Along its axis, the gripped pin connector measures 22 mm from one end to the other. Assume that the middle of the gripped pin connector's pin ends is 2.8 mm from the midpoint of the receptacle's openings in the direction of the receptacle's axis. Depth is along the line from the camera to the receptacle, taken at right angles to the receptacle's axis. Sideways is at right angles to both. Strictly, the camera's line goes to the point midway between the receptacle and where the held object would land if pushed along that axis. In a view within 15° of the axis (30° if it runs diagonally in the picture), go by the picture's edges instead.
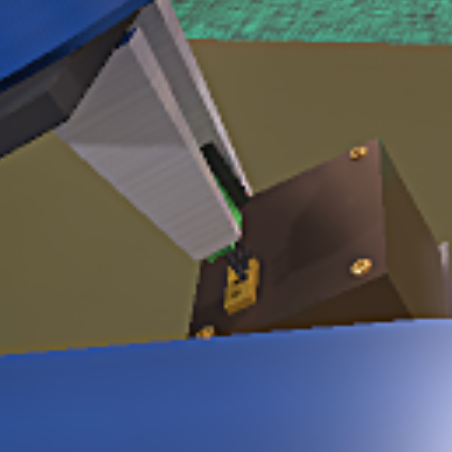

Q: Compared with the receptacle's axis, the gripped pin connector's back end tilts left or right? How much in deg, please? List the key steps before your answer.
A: Tip at [247, 269]
10 mm back along its center line: [222, 233]
If it were straight, that would be at [224, 234]
The difference has a component of 0.8 px left
At about 4.61 px/mm, that's 0.8 / 4.61 = 0.2 mm
Its back end leans asin(0.2 / 10) = 1° that way, so its tip points right
Answer: Left, 1 degree
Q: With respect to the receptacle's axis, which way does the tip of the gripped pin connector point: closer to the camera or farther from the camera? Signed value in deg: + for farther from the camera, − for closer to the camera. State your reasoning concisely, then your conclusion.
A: If it were straight, the gripped pin connector would be seen about 65° from end-on
It's seen about 70° from end-on
Its back end leans 70 - 65 = 5° farther from the camera, so its tip points closer to the camera
Answer: -5
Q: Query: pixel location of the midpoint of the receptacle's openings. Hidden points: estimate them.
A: [238, 280]
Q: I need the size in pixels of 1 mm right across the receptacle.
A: 4.5
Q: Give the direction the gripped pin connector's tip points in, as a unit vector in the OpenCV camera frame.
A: [0.48, 0.77, 0.43]
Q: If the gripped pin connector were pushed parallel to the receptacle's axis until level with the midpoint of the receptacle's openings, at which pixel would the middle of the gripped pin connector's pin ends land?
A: [253, 278]
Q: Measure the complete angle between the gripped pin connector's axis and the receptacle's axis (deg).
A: 6 degrees
